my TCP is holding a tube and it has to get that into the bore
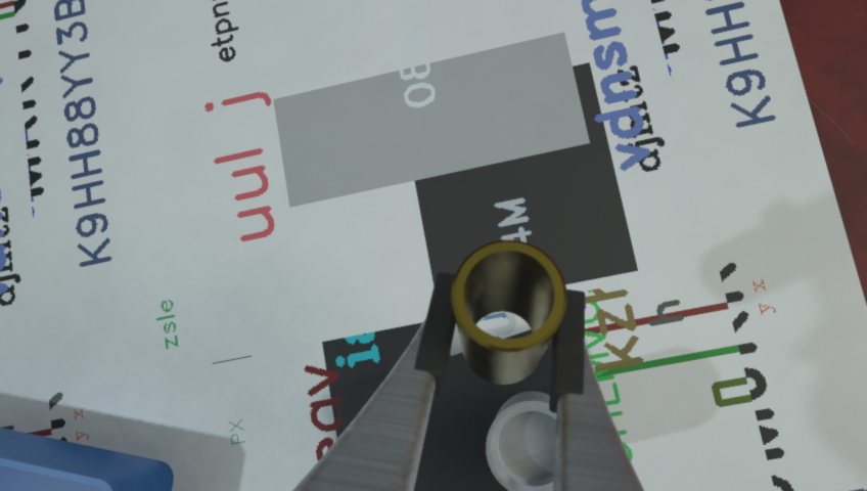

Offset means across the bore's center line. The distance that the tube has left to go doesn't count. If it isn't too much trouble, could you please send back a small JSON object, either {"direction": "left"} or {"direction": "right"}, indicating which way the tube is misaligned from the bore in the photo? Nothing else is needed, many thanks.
{"direction": "left"}
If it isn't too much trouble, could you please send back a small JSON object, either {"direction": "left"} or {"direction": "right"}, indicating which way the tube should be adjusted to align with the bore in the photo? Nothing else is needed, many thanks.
{"direction": "right"}
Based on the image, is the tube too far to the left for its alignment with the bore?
Yes
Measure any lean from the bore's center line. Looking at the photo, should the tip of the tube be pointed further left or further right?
It should be pointed further right.
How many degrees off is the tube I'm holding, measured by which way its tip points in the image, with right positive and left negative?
-4°
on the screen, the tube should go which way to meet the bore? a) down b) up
a
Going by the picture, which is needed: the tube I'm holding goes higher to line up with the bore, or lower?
lower
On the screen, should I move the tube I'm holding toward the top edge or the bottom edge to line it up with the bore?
bottom
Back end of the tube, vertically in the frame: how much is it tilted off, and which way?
9°, up
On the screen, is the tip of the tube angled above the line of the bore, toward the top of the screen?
No
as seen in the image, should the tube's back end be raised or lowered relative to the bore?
it should be lowered.
